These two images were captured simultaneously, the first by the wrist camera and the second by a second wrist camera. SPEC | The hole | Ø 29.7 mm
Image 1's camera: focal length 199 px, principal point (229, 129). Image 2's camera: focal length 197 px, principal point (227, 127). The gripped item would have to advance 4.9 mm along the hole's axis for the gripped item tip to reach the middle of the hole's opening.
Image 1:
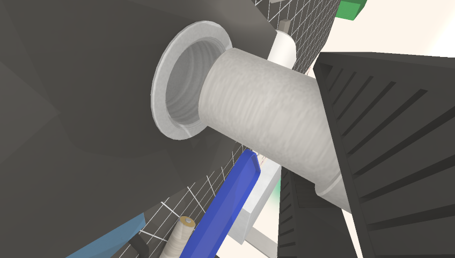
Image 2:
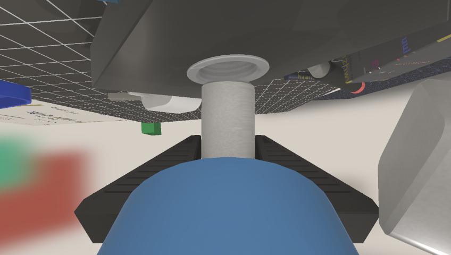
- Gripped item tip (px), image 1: (219, 87)
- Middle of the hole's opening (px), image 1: (202, 87)
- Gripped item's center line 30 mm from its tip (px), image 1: (302, 125)
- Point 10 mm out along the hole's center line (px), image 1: (225, 97)
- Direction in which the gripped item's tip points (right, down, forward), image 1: [-0.85, -0.45, 0.29]
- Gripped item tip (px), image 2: (228, 85)
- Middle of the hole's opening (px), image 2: (228, 74)
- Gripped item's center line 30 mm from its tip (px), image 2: (228, 143)
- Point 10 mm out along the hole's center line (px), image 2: (230, 93)
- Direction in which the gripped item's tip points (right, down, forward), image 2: [0.00, -1.00, 0.03]
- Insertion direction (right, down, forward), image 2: [-0.09, -0.99, 0.06]
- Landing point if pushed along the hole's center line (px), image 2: (227, 76)
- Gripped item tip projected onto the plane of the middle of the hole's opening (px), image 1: (208, 82)

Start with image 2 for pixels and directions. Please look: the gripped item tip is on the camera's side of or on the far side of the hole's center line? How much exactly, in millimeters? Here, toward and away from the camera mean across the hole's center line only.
Far side, 3.6 mm

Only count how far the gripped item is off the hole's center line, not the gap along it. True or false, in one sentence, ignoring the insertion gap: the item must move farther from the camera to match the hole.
False, it must not move farther from the camera.

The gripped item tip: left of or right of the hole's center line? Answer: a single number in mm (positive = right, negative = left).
-0.7

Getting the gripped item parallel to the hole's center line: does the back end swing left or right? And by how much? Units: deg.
Right, 5.0 degrees

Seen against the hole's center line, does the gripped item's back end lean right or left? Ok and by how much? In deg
Left, 5.0 degrees

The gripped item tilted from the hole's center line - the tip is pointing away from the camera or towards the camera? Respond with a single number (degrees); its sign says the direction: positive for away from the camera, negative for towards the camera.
-1.8

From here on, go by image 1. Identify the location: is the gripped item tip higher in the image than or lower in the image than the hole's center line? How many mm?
Higher, 2.5 mm

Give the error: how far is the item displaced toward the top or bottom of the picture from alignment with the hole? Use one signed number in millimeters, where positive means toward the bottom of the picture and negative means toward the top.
-2.5 mm

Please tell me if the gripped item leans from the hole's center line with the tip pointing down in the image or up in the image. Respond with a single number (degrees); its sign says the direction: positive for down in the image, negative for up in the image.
-1.5

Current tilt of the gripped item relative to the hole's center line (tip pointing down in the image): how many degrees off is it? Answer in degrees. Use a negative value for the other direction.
-1.5
